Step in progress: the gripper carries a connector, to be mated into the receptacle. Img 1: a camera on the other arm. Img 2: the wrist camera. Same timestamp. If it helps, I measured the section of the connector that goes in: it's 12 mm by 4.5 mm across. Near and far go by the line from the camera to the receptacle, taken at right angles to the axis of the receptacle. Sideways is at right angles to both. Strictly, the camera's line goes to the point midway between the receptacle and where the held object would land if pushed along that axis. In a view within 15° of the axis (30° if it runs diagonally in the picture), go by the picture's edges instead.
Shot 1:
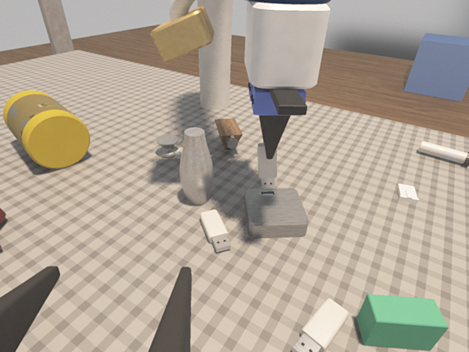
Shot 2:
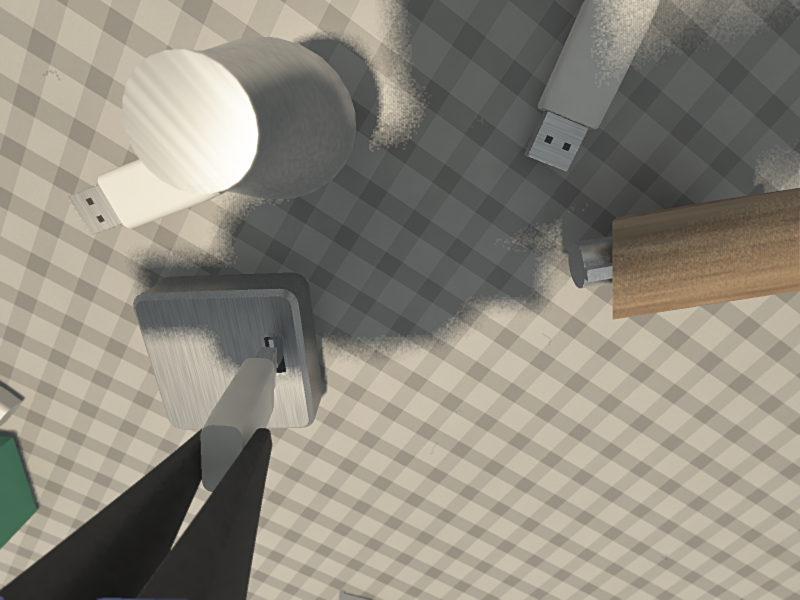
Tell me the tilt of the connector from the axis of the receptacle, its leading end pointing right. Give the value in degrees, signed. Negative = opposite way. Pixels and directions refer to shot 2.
-1.6
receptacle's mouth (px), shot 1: (267, 193)
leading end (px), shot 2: (268, 365)
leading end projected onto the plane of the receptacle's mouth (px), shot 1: (267, 193)
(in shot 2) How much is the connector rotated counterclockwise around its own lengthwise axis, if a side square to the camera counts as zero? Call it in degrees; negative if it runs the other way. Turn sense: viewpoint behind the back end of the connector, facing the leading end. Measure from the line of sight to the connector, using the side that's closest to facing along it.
22.8
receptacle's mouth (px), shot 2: (275, 355)
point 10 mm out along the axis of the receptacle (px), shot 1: (268, 184)
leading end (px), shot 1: (268, 187)
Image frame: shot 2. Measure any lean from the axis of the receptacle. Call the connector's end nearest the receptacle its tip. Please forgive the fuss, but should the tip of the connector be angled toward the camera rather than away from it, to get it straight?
Yes
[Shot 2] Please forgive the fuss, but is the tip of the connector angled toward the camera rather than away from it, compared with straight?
No
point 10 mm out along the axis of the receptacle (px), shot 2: (265, 373)
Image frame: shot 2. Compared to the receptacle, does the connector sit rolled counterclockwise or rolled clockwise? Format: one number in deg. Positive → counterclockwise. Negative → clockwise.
-8.4
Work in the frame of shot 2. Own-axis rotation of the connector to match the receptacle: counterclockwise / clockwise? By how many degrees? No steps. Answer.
counterclockwise, 8.4 degrees
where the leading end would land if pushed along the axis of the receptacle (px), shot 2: (275, 355)
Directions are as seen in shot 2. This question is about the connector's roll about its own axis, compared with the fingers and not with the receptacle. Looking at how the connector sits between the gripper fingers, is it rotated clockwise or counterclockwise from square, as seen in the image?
Clockwise
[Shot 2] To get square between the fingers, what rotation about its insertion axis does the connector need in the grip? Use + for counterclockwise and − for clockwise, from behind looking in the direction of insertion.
6.3°
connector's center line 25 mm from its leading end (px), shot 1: (267, 163)
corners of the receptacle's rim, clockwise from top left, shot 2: (263, 337), (280, 336), (286, 372), (270, 372)
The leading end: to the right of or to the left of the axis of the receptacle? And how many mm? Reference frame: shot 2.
left, 0.1 mm
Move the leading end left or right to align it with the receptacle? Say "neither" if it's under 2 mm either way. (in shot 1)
neither
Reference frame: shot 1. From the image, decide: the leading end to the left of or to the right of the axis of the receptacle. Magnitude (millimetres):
0.0 mm
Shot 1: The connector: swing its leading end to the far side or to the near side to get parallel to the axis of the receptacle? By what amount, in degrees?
far side, 4.4 degrees
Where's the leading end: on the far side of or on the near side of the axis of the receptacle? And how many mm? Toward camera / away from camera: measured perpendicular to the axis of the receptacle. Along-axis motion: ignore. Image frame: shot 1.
near side, 0.1 mm
